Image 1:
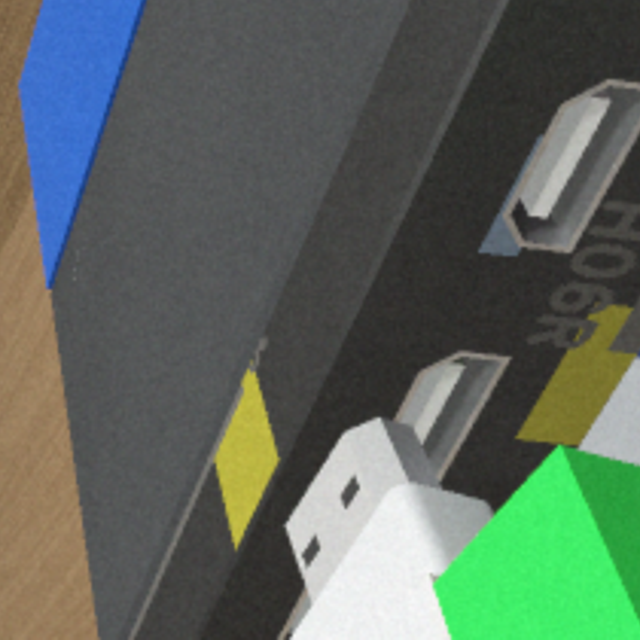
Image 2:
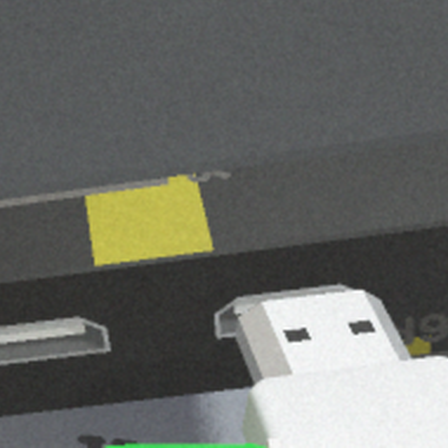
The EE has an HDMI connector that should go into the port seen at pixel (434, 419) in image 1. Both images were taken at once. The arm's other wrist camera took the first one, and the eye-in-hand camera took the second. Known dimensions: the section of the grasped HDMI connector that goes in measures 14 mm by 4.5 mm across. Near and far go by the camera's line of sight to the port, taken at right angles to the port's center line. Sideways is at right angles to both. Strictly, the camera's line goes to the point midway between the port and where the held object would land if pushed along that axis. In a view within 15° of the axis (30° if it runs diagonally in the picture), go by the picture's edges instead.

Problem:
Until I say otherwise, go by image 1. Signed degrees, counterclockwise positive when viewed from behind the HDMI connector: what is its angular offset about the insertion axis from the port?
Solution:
-10
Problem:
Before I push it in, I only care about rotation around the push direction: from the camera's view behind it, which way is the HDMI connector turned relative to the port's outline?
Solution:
Clockwise
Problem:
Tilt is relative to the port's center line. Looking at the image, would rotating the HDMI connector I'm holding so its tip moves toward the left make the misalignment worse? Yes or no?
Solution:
Yes
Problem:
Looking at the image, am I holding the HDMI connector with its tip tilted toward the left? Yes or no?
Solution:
Yes
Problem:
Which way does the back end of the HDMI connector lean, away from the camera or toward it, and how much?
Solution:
Toward the camera, 6 degrees.
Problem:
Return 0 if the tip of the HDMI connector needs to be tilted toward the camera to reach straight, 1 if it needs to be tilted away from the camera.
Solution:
0
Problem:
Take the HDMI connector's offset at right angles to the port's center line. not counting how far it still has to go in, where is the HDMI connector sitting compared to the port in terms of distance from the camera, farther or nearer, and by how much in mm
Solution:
nearer, 5 mm
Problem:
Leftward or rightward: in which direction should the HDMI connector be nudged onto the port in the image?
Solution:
Rightward
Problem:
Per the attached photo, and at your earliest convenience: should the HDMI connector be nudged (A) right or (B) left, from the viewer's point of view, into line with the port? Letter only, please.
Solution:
A
